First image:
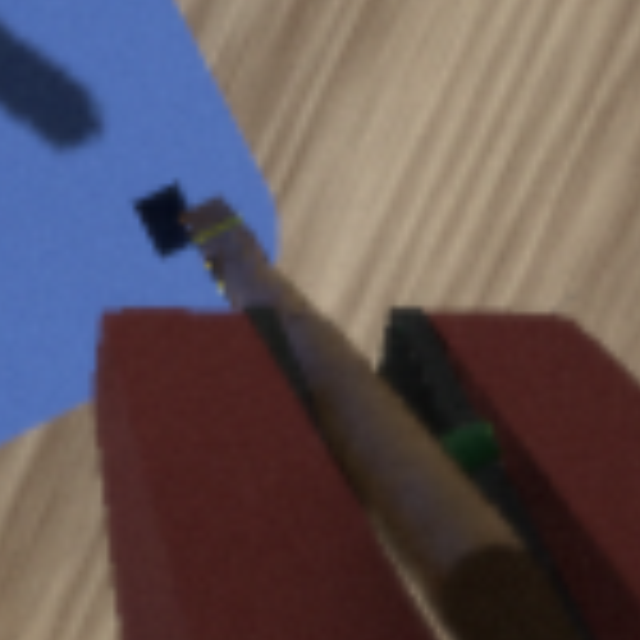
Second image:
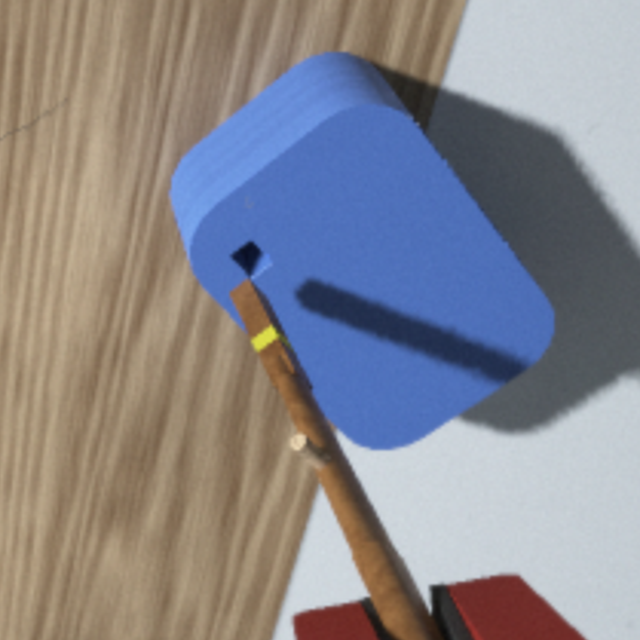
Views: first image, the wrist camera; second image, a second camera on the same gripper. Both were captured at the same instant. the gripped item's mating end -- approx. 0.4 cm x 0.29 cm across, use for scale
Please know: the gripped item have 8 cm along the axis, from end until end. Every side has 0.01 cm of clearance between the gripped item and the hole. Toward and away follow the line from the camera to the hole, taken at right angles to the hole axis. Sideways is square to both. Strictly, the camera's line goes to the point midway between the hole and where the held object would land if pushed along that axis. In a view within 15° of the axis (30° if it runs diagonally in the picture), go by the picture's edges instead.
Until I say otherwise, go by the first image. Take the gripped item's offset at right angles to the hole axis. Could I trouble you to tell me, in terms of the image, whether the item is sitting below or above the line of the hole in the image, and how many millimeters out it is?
Above, 1 mm
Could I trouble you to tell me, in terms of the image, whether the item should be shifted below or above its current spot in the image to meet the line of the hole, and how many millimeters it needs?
Below, 1 mm
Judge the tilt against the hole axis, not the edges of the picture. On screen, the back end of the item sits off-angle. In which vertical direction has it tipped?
Up
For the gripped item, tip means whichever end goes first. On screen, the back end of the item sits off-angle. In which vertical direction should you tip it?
Down
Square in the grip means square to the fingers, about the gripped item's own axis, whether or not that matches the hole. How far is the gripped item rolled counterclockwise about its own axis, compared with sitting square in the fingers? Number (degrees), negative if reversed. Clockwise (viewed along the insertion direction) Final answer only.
29.0
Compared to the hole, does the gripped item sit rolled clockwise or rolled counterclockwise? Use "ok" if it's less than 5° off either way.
ok
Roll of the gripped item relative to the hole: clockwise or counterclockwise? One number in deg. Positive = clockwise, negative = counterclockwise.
-0.1
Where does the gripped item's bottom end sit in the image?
[213, 231]
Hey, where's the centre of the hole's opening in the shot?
[167, 220]
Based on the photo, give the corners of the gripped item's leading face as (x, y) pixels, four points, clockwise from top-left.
[177, 213], [219, 192], [249, 249], [207, 270]
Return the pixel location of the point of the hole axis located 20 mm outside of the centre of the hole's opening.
[238, 336]
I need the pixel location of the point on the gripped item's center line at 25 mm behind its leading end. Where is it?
[273, 310]
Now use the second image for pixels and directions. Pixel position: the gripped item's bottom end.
[247, 293]
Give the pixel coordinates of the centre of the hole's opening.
[251, 259]
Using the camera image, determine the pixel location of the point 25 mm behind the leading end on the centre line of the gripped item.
[320, 441]
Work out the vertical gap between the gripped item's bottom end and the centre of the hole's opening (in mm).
5
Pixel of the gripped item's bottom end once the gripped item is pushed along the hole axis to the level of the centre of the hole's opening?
[238, 270]
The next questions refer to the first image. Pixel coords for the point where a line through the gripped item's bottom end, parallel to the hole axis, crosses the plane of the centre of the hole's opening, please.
[195, 203]
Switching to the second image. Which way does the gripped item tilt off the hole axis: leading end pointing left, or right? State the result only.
left
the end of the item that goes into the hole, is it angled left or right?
left
